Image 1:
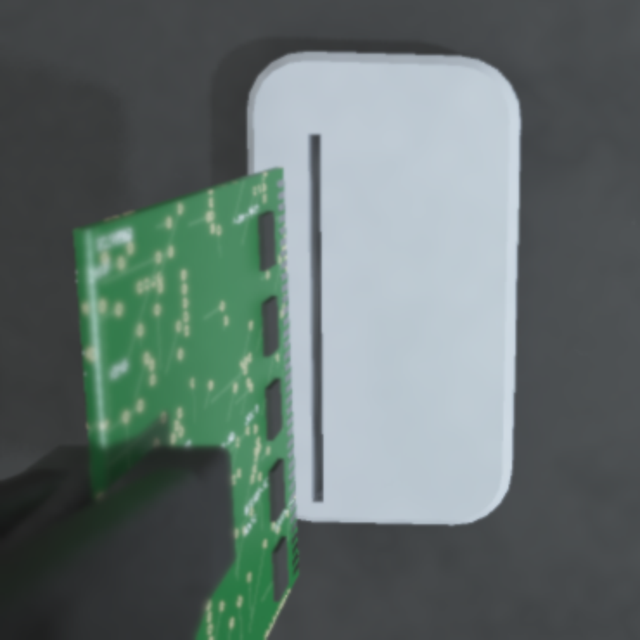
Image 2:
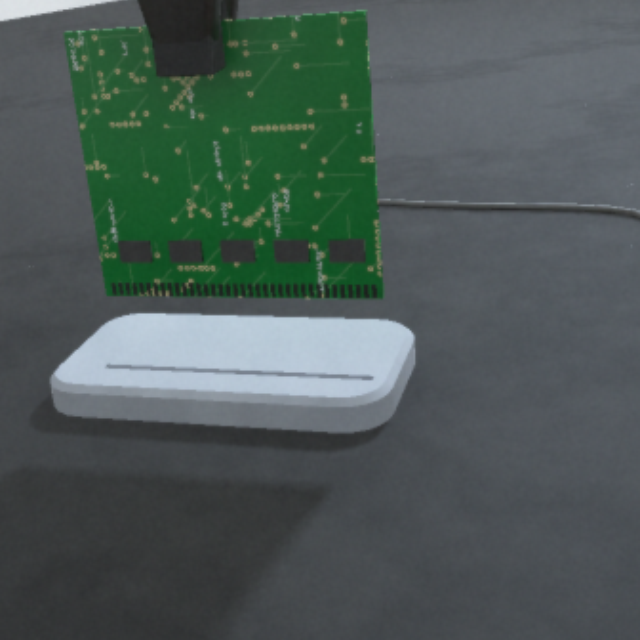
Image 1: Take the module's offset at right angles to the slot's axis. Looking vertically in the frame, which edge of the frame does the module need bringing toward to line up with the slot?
The top edge
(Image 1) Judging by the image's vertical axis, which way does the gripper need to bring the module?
Up
